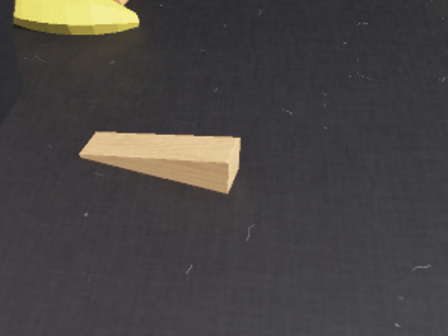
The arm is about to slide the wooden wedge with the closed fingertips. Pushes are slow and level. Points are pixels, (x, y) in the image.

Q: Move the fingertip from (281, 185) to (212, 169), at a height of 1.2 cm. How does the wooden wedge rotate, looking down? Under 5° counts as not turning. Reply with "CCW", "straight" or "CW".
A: straight
